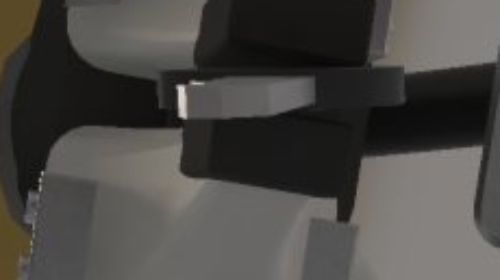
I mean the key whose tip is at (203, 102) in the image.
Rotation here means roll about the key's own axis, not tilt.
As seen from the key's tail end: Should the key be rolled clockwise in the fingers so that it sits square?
No
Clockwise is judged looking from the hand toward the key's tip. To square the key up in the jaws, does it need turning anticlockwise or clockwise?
Anticlockwise
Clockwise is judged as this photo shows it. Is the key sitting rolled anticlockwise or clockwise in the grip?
Anticlockwise
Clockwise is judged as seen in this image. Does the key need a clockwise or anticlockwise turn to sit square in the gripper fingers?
Clockwise
